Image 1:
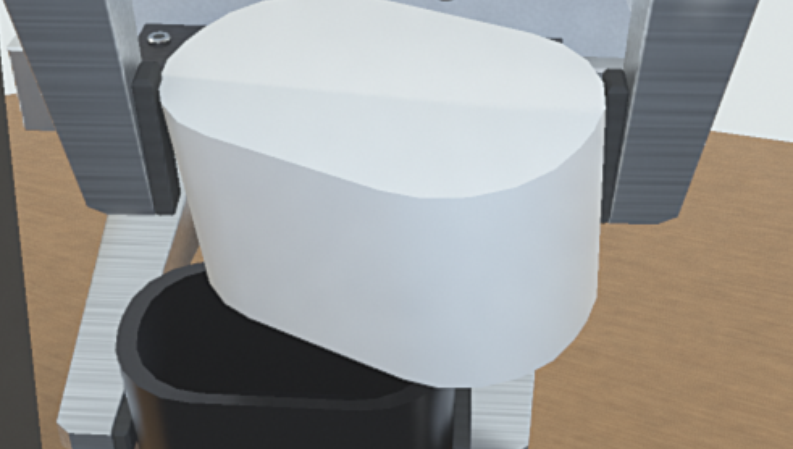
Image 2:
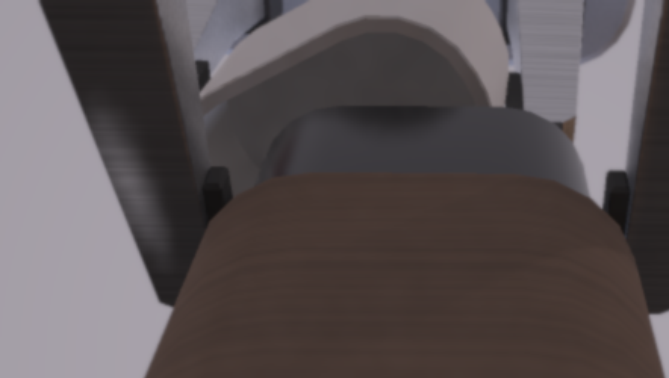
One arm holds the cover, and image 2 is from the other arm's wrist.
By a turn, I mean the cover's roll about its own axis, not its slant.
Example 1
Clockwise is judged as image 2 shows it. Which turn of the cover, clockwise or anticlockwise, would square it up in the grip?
Clockwise
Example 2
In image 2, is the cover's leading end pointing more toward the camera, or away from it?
Toward
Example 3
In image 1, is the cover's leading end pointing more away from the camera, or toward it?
Away
